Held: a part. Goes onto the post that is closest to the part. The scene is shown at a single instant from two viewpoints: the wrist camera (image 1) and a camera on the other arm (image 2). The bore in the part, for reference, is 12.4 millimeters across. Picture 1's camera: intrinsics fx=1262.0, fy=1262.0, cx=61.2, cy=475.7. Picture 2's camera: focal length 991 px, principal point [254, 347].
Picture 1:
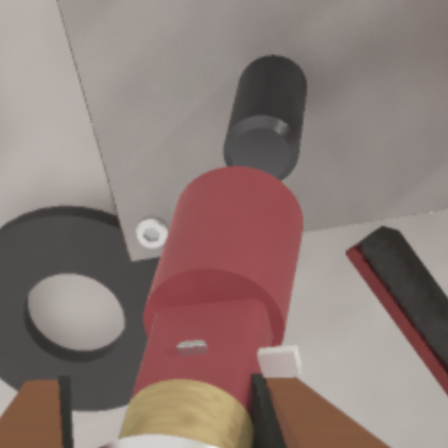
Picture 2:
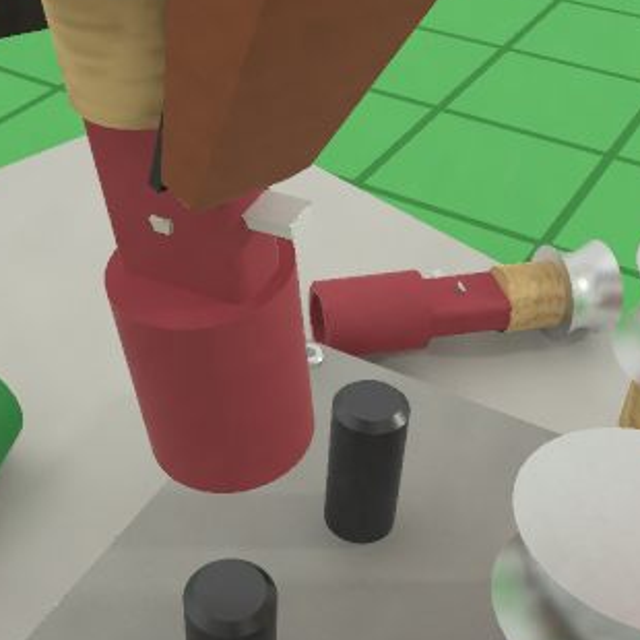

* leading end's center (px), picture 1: [238, 221]
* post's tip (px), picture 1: [260, 155]
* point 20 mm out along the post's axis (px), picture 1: [249, 217]
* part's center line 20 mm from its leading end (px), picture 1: [216, 313]
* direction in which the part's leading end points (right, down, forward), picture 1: [0.23, -0.71, 0.67]
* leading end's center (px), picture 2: [232, 429]
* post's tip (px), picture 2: [230, 590]
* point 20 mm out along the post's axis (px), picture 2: [227, 476]
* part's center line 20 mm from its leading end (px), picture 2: [203, 284]
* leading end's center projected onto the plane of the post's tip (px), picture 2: [235, 575]
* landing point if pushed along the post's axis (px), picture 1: [253, 143]
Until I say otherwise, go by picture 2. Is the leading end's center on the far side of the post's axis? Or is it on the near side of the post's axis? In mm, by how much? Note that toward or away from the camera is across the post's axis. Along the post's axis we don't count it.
2.1 mm to the far side
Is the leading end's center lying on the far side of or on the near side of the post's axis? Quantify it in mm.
2.1 mm to the far side
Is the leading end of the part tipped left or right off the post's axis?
right
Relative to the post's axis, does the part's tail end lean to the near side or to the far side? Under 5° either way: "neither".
neither
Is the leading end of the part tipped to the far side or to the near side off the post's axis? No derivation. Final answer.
far side
